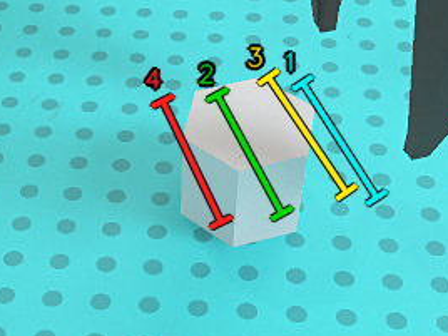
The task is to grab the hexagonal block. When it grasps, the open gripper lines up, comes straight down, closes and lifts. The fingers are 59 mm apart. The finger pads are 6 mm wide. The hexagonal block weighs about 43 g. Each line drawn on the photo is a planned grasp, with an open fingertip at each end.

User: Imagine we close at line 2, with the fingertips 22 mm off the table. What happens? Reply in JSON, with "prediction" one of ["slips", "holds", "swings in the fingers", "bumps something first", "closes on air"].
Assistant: {"prediction": "holds"}
